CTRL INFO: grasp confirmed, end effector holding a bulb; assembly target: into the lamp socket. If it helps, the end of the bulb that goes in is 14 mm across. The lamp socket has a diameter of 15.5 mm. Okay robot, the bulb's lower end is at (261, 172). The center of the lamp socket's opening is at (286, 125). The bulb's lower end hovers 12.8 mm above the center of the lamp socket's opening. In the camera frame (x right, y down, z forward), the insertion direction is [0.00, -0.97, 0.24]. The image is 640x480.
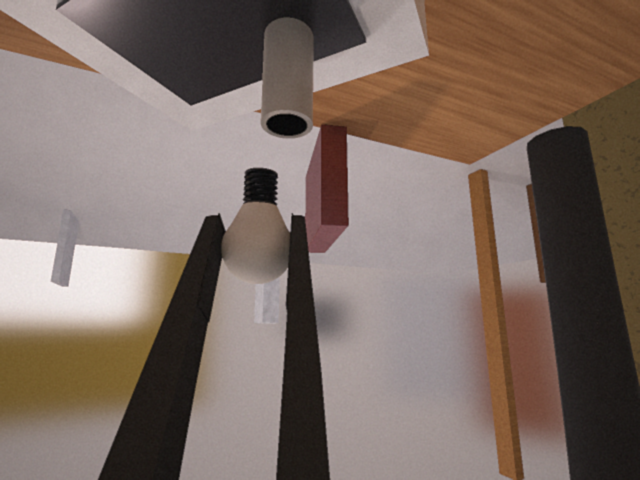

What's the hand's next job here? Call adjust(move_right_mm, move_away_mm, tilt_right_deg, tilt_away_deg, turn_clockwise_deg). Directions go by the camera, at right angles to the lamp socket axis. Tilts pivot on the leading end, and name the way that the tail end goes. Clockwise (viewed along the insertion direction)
adjust(9.2, -15.7, 0, -5, 0)
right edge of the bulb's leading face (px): (278, 173)
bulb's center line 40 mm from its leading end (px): (257, 271)
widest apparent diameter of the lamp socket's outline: 41 px
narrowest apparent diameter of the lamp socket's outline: 23 px
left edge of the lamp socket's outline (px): (266, 123)
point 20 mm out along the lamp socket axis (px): (285, 174)
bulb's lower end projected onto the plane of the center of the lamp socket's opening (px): (262, 144)
